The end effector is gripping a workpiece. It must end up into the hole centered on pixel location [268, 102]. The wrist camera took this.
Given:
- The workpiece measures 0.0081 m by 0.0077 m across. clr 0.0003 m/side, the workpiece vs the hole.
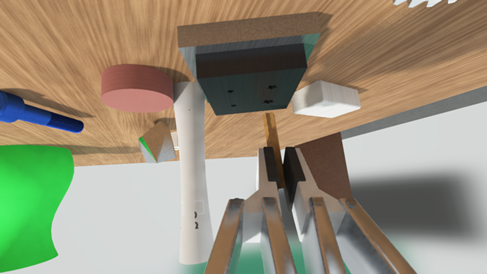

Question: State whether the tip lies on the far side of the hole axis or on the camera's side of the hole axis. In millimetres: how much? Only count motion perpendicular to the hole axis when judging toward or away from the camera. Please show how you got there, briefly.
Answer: Tip at (268, 113), hole at (268, 102)
Gap along the axis ≈ 5.3 mm
Pushed straight in, it lands at (267, 106)
Its miss has a component of 4.1 px away from the camera
Scale that way ≈ 0.5 px/mm
Offset = 4.1 / 0.5 = 8.2 mm
Answer: Far side, 8.2 mm
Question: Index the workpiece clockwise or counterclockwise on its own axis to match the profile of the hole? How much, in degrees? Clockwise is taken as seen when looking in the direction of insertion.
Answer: Hard to tell from this view: probably between 10° clockwise and 28° counterclockwise. I'd look again from closer, or from another side.
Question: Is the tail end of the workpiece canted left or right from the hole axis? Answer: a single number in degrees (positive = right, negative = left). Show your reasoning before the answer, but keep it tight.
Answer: Tip at (268, 113)
30 mm back along its center line: (275, 158)
If it were straight, that would be at (274, 159)
The difference has a component of 1.9 px right
At about 1.58 px/mm, that's 1.9 / 1.58 = 1.2 mm
Its tail end leans asin(1.2 / 30) = 2° that way, so its tip points left
Answer: 2
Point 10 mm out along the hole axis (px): (270, 117)
